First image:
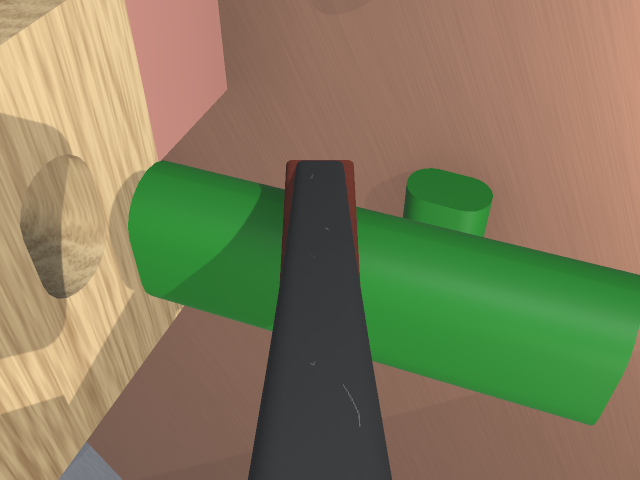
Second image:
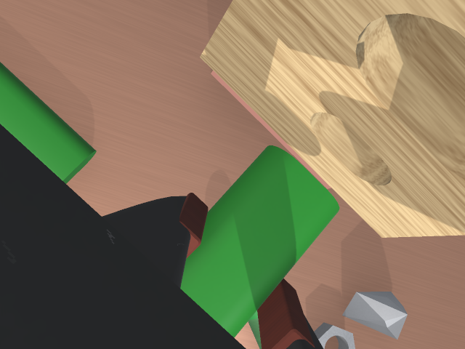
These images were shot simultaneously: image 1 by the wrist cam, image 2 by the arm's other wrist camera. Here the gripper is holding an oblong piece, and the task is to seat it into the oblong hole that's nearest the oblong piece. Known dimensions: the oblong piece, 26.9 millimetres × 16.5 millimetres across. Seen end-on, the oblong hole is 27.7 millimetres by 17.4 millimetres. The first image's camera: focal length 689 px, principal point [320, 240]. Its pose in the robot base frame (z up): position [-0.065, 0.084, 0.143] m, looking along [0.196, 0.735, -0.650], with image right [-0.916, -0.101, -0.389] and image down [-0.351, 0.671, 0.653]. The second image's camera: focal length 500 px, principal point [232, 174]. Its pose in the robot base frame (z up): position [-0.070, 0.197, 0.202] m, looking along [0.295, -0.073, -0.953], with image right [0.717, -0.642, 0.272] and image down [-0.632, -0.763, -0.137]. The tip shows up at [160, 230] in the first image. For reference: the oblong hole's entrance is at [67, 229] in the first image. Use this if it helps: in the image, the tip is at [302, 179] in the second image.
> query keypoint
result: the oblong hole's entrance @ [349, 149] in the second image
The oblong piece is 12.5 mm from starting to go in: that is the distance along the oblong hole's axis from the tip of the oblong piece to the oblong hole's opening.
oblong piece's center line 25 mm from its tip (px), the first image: [294, 266]
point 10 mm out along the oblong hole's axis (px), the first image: [117, 245]
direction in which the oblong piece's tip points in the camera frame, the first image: [-0.94, -0.24, 0.24]
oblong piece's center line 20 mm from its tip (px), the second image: [255, 232]
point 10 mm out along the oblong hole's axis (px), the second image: [328, 176]
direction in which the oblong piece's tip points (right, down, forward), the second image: [0.66, -0.72, 0.23]
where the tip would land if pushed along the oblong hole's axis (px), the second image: [328, 148]
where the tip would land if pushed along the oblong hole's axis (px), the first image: [100, 211]
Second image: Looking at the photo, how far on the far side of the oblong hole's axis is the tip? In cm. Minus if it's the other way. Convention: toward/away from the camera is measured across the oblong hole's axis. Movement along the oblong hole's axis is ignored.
0.7
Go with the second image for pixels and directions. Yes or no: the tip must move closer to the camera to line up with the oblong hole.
yes
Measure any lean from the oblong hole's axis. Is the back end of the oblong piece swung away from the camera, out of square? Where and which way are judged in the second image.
Yes
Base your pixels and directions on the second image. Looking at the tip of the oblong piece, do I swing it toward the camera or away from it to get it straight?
Away
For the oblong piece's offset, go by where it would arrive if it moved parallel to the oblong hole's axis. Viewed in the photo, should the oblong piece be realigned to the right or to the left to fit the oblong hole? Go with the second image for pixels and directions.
Right
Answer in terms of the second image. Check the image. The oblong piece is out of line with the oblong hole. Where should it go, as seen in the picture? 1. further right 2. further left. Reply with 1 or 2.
1
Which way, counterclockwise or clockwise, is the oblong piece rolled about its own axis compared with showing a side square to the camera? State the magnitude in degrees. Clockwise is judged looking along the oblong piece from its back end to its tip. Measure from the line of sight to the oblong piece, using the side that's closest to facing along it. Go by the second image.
13° clockwise
